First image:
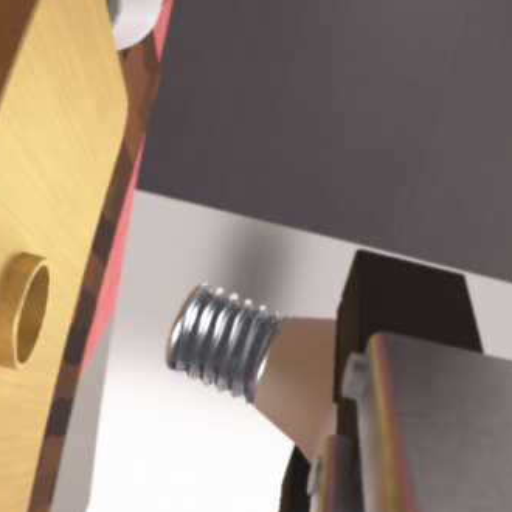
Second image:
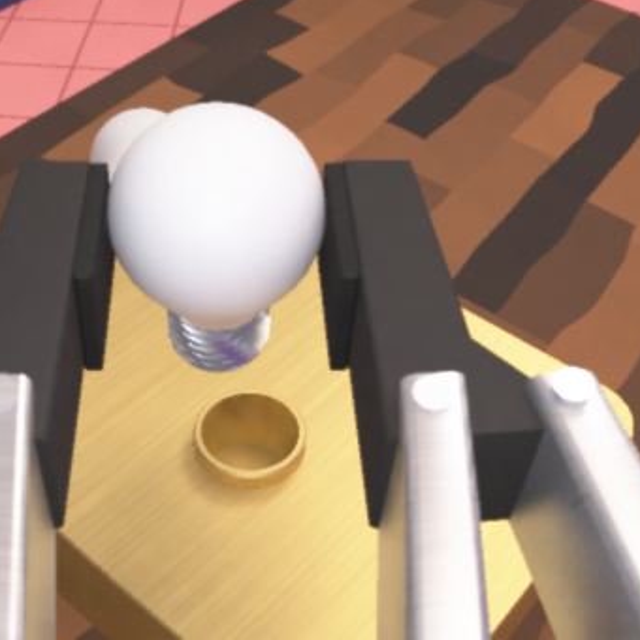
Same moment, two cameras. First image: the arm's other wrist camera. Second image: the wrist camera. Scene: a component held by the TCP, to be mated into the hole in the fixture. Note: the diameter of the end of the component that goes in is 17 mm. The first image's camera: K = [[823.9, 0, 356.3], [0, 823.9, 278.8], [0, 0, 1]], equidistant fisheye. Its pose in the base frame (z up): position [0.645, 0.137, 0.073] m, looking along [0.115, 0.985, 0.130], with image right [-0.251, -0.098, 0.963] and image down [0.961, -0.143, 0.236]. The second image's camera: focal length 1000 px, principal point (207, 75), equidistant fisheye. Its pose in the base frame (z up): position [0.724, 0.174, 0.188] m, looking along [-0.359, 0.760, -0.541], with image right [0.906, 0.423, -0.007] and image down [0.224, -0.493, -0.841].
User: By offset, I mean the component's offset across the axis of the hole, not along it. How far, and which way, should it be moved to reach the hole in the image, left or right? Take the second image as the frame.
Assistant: 5.9 mm right
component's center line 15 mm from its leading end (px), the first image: (263, 358)
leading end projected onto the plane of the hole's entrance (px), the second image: (218, 430)
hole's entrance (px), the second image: (250, 430)
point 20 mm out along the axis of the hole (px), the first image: (137, 341)
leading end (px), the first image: (186, 325)
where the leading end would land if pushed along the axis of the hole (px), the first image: (34, 287)
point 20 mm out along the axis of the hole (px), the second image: (252, 361)
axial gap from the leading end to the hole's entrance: 28.0 mm
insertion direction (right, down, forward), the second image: [0.01, 0.84, 0.54]
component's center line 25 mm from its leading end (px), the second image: (217, 252)
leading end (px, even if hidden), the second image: (218, 330)
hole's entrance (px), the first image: (33, 314)

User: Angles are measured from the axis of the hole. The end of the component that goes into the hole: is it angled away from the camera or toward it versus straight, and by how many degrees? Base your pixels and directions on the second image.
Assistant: Away from the camera, 16°

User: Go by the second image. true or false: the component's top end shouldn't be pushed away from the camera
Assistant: false
